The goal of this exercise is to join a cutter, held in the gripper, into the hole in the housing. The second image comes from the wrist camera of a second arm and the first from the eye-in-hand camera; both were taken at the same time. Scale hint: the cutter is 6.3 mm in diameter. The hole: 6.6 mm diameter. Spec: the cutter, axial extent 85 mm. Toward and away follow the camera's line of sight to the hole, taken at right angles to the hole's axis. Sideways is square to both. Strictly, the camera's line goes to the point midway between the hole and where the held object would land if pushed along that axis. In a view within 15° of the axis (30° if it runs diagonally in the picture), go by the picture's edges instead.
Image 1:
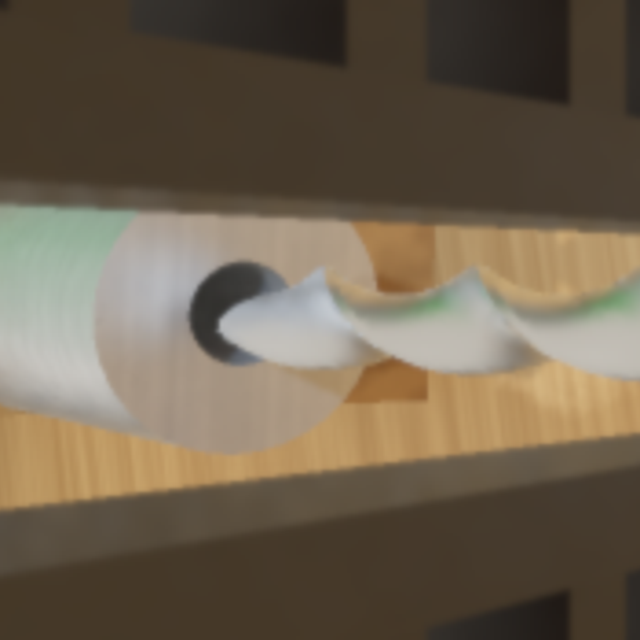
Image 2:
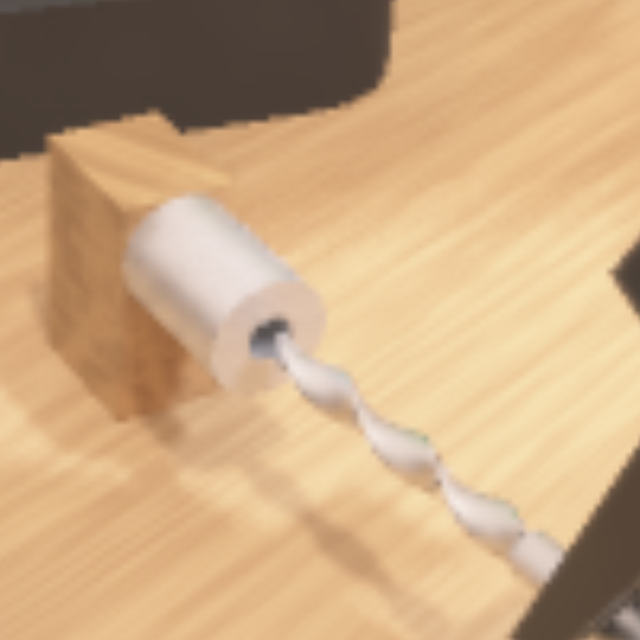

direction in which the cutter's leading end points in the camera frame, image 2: [-0.63, -0.48, 0.61]
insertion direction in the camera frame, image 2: [-0.57, -0.50, 0.65]
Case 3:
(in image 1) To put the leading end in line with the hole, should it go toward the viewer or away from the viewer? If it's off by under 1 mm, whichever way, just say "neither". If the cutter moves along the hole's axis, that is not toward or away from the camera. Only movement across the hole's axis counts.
neither
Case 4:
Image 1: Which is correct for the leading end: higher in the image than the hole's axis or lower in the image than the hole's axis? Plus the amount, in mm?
0 mm
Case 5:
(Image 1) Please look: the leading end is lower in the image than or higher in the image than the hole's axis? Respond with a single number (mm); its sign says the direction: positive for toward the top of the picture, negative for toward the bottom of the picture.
0
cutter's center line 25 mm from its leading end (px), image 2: x=404, y=450
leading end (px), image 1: x=268, y=317
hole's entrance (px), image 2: x=269, y=338
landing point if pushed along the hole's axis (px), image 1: x=241, y=312
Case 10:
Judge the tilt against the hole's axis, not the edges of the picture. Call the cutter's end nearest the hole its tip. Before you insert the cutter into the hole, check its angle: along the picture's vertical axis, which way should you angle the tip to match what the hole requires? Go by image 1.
Up
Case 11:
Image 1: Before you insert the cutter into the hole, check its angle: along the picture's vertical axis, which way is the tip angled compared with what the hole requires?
Down
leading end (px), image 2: x=283, y=350
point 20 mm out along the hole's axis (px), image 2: x=354, y=420
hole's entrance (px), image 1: x=242, y=313
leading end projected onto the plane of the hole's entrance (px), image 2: x=270, y=338
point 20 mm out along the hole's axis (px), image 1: x=422, y=341
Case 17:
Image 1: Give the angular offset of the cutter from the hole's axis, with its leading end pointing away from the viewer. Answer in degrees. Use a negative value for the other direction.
+1
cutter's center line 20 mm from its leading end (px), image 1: x=453, y=319
